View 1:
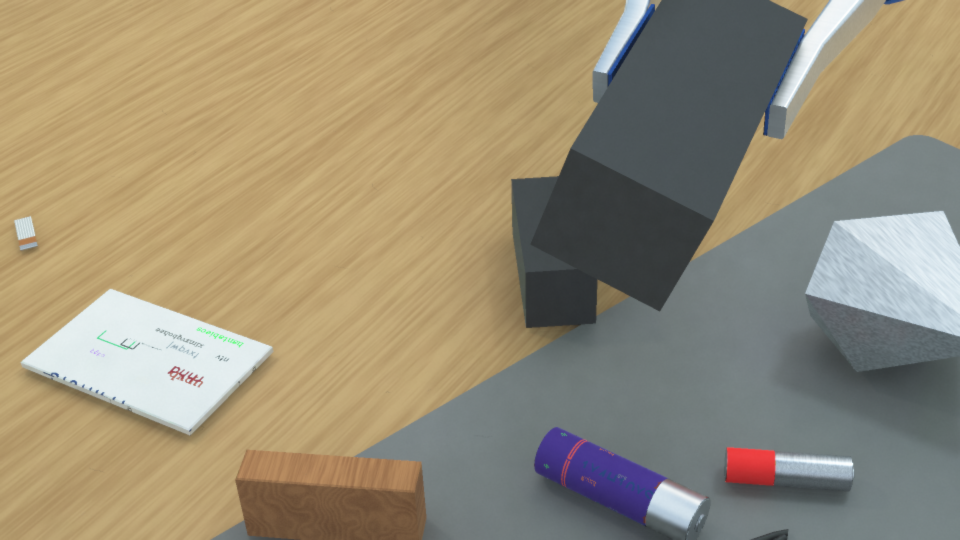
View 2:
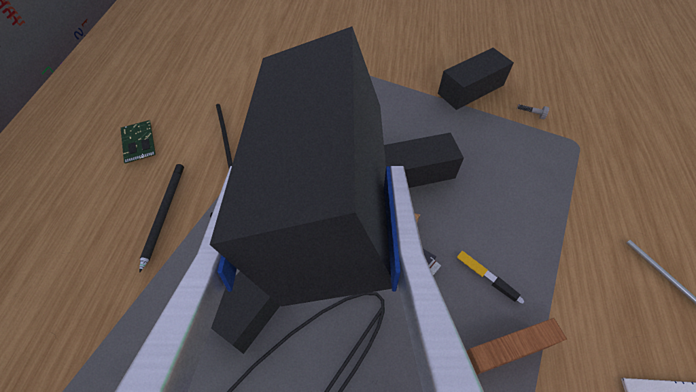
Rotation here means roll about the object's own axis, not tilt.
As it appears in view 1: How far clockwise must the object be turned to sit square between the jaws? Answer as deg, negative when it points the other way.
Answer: -20
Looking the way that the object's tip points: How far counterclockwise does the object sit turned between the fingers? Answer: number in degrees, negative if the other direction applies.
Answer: 20
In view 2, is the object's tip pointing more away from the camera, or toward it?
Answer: Away
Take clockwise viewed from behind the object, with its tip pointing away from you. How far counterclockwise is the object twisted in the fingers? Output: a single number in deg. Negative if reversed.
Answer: 20
